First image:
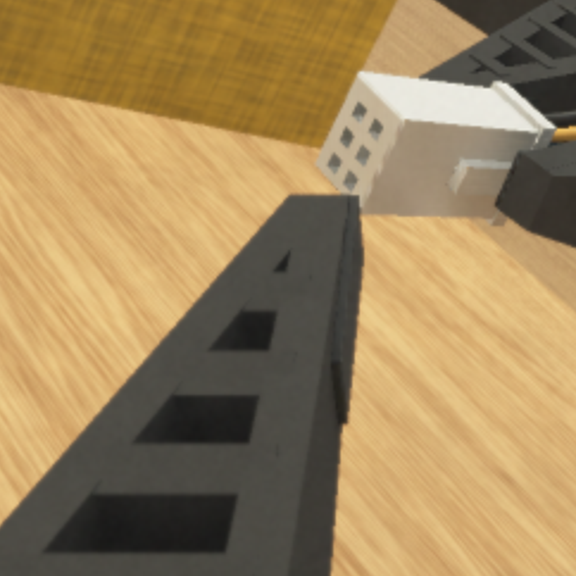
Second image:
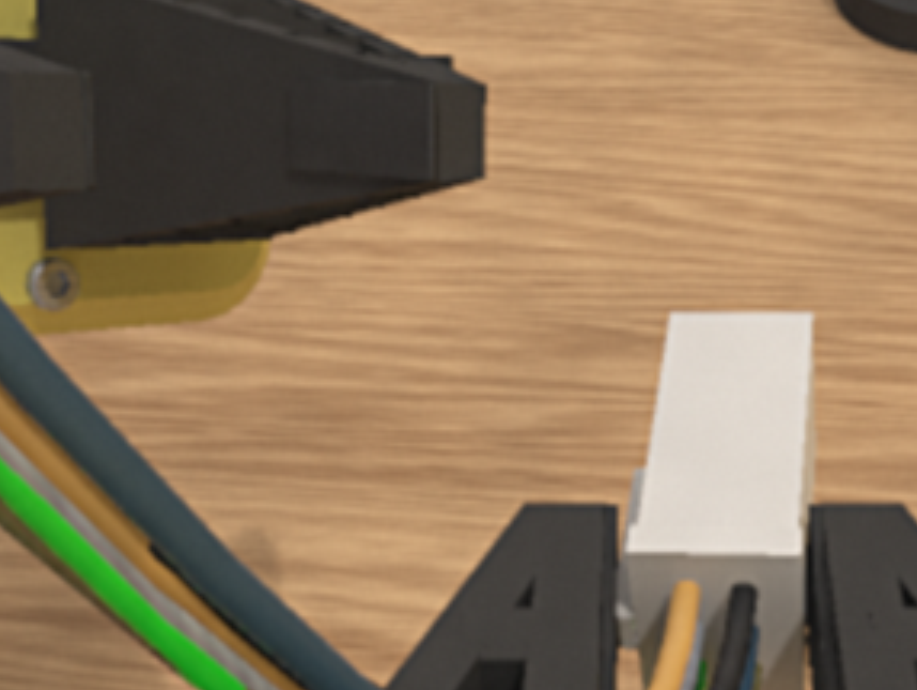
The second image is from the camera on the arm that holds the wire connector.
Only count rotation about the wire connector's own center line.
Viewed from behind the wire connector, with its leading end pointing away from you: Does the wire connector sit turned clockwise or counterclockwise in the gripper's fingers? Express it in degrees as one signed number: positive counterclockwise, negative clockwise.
4
